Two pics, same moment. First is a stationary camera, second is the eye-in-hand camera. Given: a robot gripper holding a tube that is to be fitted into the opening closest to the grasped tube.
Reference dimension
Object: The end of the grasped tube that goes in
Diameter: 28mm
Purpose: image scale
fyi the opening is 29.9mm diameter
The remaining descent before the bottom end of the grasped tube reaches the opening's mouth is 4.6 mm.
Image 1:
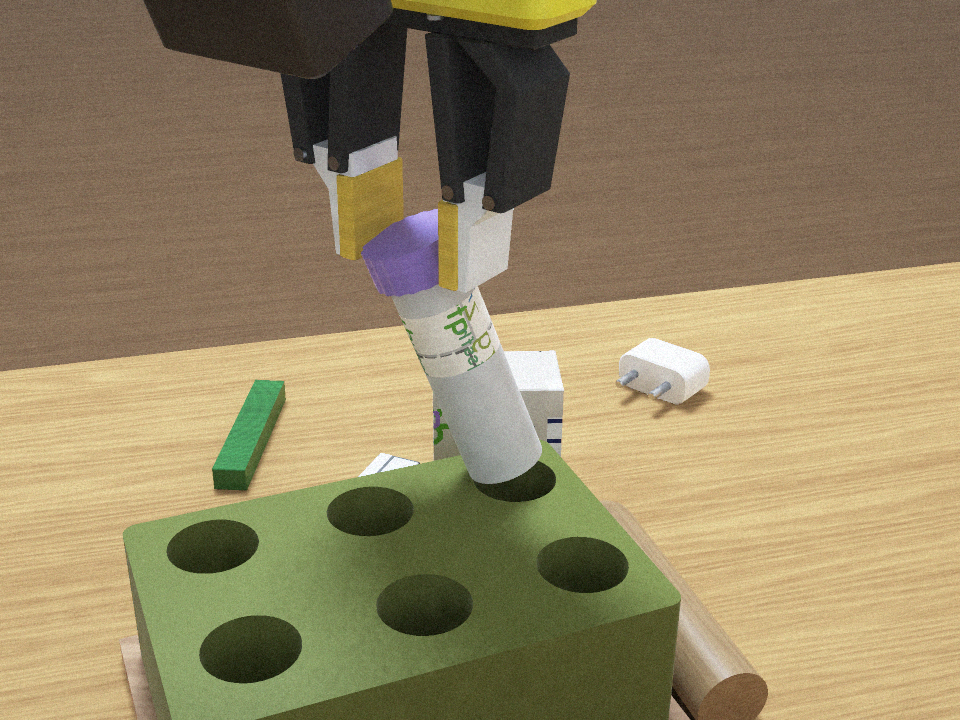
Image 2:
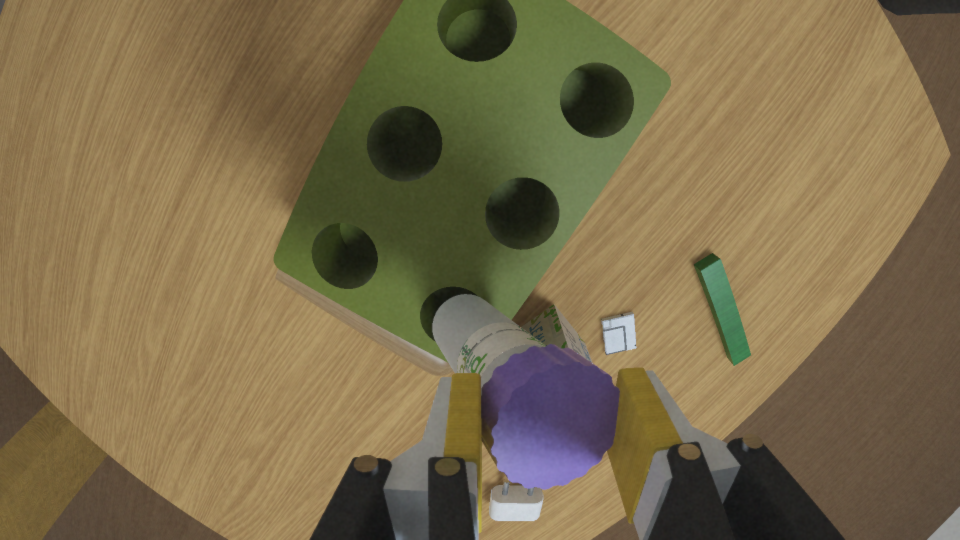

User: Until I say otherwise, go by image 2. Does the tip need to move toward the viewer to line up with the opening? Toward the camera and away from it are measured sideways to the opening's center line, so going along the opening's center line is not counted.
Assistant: yes

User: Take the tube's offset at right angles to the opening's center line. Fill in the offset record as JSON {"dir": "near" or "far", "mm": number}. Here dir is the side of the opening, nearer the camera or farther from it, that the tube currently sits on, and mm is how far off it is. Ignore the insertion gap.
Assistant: {"dir": "far", "mm": 0.8}

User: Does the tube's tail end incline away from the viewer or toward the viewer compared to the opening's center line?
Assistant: toward

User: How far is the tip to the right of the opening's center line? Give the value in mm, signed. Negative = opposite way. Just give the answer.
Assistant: 4.7

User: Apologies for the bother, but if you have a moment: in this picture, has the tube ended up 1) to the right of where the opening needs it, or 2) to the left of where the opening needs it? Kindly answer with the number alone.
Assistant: 1
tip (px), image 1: [506, 462]
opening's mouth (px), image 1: [514, 478]
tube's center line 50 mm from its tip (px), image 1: [457, 345]
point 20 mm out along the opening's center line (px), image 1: [515, 430]
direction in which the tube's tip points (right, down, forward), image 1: [0.34, 0.83, 0.43]
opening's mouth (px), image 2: [453, 317]
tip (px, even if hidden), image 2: [464, 325]
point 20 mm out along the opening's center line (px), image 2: [450, 341]
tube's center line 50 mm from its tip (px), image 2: [501, 366]
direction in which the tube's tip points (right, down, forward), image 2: [-0.28, -0.15, 0.95]
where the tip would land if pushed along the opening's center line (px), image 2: [464, 320]
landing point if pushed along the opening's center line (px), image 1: [506, 472]

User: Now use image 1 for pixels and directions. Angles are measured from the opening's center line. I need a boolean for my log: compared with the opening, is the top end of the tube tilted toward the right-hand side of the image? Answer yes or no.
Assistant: no
